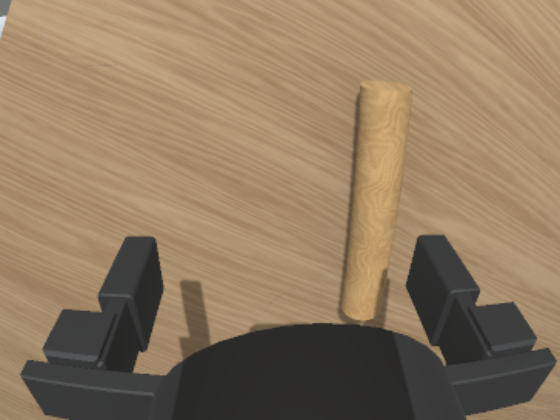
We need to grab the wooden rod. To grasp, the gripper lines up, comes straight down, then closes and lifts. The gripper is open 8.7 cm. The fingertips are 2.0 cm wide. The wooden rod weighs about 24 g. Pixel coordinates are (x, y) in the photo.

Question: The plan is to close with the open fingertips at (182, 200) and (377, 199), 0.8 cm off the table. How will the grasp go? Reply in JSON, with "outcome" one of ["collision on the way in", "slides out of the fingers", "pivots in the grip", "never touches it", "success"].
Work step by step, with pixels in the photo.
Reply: Way in: a finger hits the wooden rod at (383, 233).
Answer: {"outcome": "collision on the way in"}
